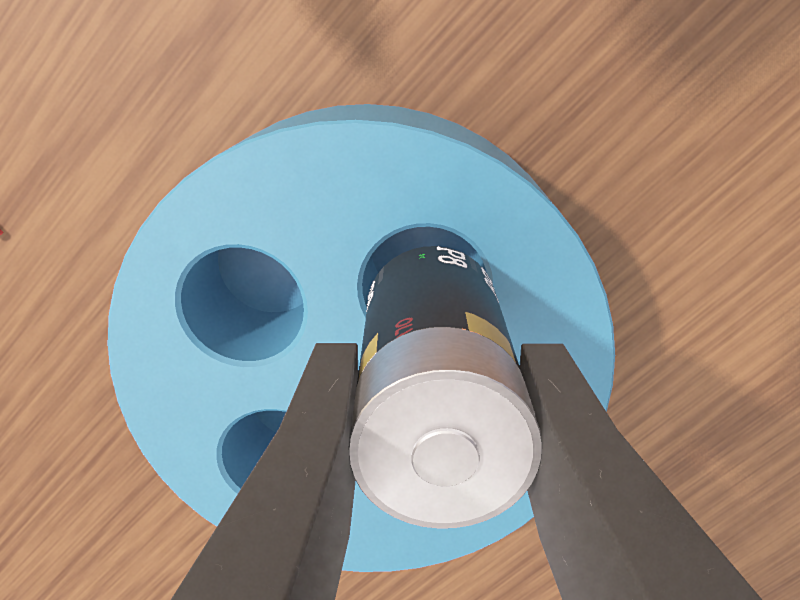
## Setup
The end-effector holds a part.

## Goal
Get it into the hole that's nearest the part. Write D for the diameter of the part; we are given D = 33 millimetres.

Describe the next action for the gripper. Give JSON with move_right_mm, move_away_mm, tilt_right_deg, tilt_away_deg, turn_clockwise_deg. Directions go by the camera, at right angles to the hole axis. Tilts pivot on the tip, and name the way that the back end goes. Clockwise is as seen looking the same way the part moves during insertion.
{"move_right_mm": -1.6, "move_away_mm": -2.0, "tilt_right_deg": -1, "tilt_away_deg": -2, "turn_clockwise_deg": 0}
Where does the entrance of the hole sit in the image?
(425, 289)
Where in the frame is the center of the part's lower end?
(431, 306)
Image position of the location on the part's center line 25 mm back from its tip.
(436, 353)
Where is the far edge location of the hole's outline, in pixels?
(427, 346)
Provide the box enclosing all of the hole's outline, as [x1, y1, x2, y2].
[361, 228, 488, 346]
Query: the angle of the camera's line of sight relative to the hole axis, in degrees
21
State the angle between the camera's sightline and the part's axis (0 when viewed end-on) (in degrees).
25
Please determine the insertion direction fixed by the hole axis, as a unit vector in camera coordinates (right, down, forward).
[0.03, -0.37, 0.93]
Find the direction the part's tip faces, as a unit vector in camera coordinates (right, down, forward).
[0.01, -0.40, 0.92]
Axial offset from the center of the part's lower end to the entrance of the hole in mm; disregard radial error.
7 mm
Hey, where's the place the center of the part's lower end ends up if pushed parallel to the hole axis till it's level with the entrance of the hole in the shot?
(431, 295)
